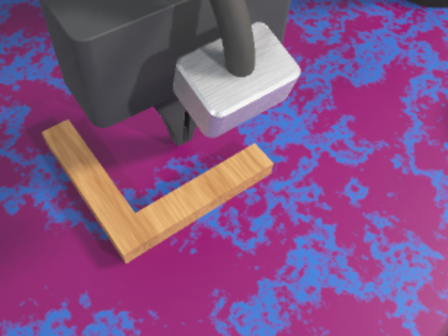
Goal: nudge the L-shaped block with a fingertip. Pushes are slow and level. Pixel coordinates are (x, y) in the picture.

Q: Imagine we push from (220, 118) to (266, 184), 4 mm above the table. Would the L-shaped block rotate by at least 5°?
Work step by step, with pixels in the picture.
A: In the picture, it goes mostly down.
The center of mass is at (146, 189).
The push's line passes right of the center of mass.
Pushing down, right of the center of mass, turns it clockwise.
Answer: Yes
